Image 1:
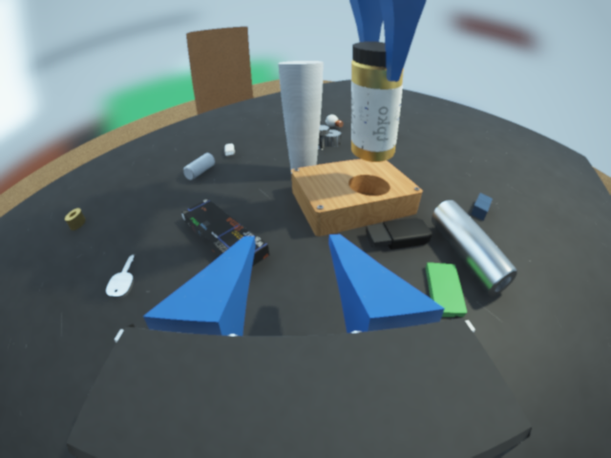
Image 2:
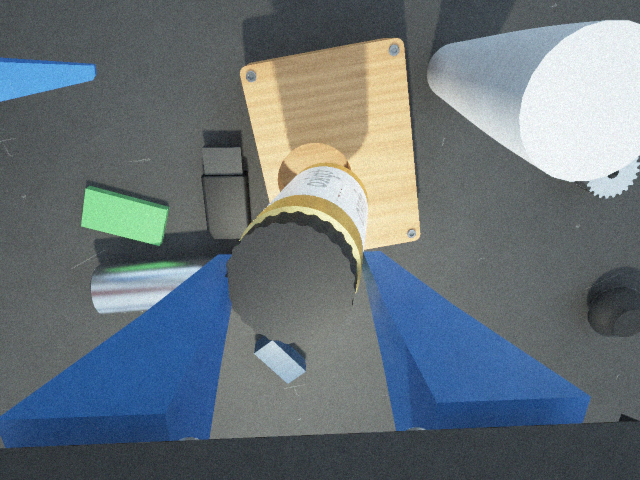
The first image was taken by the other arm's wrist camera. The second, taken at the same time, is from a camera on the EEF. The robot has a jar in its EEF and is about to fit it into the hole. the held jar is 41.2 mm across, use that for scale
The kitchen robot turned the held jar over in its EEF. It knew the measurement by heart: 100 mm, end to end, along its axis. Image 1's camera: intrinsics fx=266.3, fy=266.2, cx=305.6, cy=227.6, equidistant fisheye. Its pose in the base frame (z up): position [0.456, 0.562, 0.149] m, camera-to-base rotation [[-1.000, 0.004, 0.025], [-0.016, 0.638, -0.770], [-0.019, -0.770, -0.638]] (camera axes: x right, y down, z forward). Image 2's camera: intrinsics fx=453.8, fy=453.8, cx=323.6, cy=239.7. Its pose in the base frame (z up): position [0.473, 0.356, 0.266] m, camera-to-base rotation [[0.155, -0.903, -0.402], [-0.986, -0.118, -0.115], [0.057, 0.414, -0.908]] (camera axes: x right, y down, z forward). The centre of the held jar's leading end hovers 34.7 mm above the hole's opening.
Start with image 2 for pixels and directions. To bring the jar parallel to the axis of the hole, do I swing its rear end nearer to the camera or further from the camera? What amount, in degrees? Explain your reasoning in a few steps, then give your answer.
Leading end at (327, 203)
50 mm back along its center line: (313, 233)
If it were straight, that would be at (335, 245)
The difference has a component of 14.1 px nearer to the camera
At about 2.28 px/mm, that's 14.1 / 2.28 = 6.2 mm
Its rear end leans asin(6.2 / 50) = 7° that way, so its leading end points further from the camera
Answer: 7° further
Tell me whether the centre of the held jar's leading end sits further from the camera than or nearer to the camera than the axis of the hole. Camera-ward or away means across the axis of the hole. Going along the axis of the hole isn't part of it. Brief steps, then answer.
Image 2: leading end at (327, 203), hole at (315, 180)
Image 1: leading end at (372, 150), hole at (369, 184)
Let g be the gap along the axis, d the offset away from image 2's camera, and s the offset to the right in image 2
s ≈ 4.4 mm
In image 2 it looks 12.0 mm out along the axis: 0.29 g + 0.96 d - 0.03 s = 12.0
In image 1 it looks 32.6 mm out along the axis: 0.87 g + 0.26 d + 0.42 s = 32.6
Solving: g = 34.7 mm, d = 2.2 mm
Answer: further
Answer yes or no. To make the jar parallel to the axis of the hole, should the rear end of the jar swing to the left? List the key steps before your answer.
Leading end at (327, 203)
50 mm back along its center line: (313, 233)
If it were straight, that would be at (335, 245)
The difference has a component of 19.9 px to the left
At about 2.51 px/mm, that's 19.9 / 2.51 = 7.9 mm
Its rear end leans asin(7.9 / 50) = 9° that way, so its leading end points to the right
Answer: no
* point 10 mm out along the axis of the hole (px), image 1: (370, 175)
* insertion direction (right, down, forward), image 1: [0.02, 0.77, 0.64]
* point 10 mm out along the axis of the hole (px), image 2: (315, 185)
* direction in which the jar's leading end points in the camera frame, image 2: [0.12, -0.32, 0.94]
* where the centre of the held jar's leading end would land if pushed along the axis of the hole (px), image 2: (323, 182)
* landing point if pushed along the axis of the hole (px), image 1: (369, 182)
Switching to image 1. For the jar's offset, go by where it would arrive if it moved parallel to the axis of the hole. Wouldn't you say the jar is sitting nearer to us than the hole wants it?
No
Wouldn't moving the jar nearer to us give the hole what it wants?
Yes
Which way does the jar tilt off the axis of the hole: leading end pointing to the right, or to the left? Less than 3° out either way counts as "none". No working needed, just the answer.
none
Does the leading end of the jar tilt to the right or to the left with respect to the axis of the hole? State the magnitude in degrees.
1° right
